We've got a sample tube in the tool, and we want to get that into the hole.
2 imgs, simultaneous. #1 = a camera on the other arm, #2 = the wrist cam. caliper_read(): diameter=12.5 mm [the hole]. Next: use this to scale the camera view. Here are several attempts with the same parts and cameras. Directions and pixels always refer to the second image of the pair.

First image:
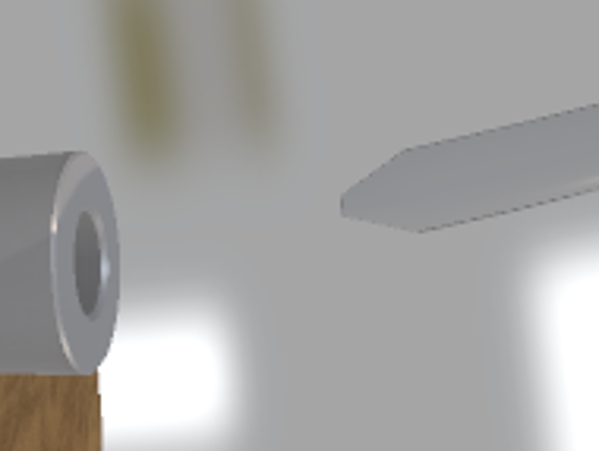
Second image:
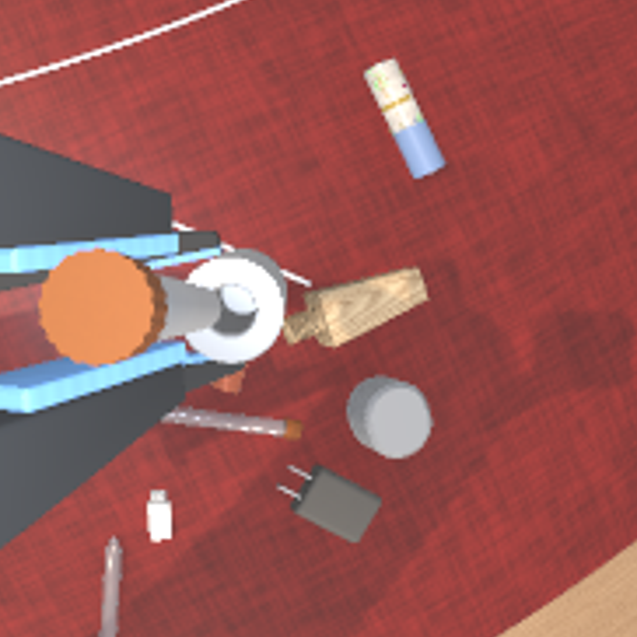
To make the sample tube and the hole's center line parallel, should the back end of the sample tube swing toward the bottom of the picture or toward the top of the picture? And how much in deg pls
Down, 7°
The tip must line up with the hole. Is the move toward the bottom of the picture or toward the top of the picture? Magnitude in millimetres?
Down, 4.1 mm
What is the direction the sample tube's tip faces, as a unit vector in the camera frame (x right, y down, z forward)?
[0.10, 0.14, 0.99]

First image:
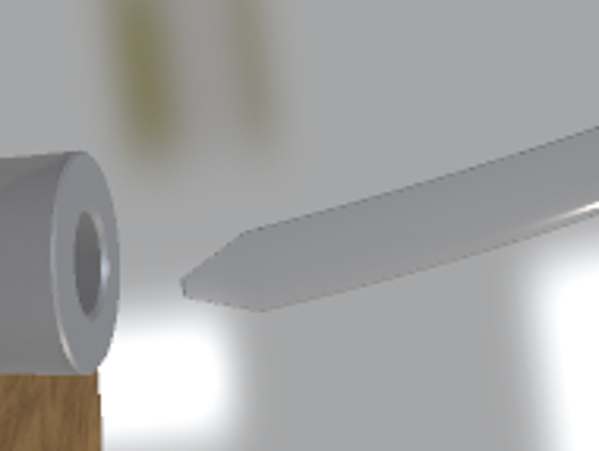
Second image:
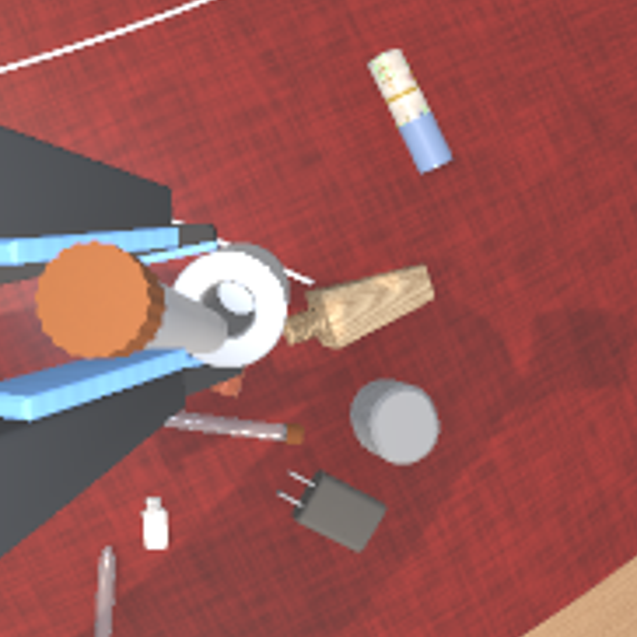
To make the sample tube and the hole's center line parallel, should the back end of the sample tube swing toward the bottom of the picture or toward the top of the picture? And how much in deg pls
Down, 10°
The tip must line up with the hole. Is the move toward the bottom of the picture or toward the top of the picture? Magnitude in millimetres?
Up, 3.6 mm
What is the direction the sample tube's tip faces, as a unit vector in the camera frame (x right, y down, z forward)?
[0.12, 0.20, 0.97]

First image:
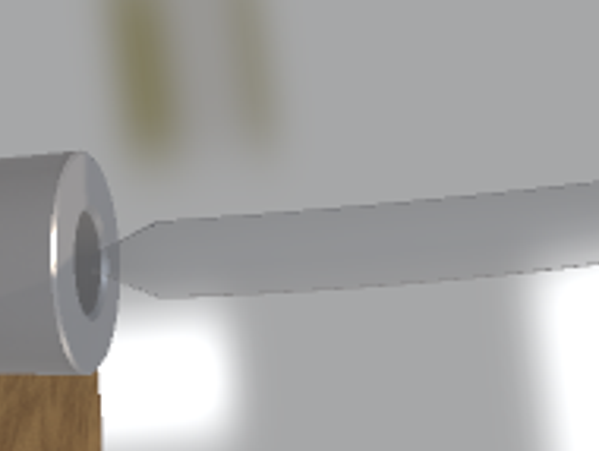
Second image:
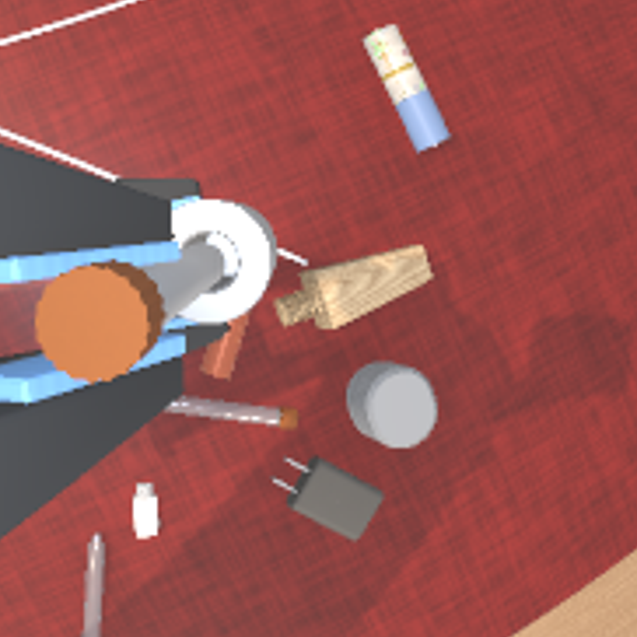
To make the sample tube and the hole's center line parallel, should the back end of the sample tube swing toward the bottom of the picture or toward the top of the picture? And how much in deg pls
0°
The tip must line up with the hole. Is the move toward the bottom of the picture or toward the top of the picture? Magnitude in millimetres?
0.0 mm
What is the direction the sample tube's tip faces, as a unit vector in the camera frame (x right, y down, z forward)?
[0.12, 0.02, 0.99]
